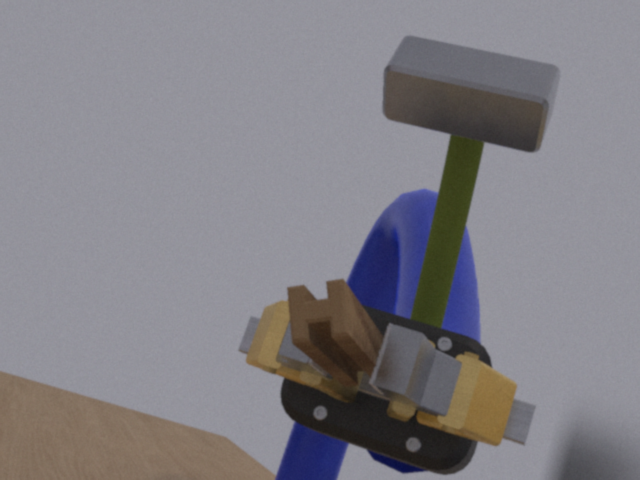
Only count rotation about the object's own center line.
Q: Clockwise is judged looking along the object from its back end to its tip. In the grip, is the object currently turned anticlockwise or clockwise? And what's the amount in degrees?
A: clockwise, 25 degrees

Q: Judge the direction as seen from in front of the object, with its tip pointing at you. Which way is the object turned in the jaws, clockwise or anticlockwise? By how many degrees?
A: anticlockwise, 25 degrees

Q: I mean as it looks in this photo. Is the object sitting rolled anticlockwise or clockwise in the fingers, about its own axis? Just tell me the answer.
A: anticlockwise

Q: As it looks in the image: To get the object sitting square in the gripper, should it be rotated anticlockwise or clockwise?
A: clockwise
